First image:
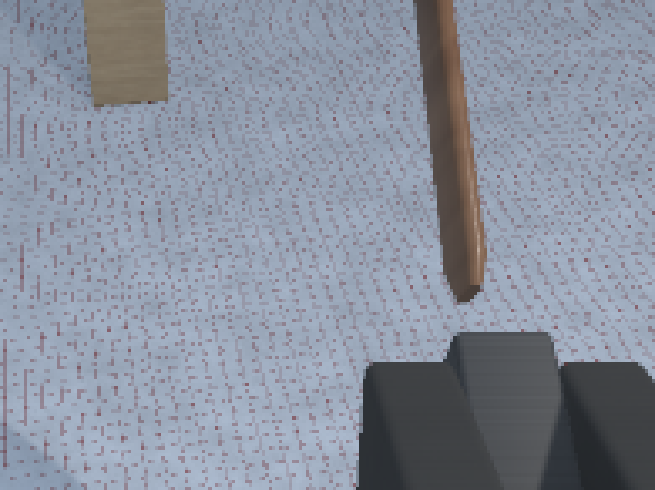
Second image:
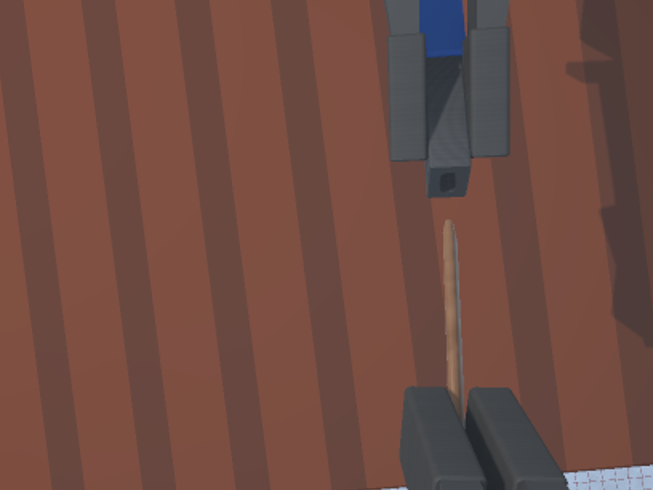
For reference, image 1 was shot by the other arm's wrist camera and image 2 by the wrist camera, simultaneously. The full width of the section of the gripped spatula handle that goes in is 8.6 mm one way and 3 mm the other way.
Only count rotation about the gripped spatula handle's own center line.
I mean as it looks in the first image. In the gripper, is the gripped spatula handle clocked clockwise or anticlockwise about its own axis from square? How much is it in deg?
Clockwise, 21°
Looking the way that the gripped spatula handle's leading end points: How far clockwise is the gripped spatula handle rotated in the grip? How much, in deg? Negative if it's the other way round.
-21
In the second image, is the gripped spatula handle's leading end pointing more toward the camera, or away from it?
Away
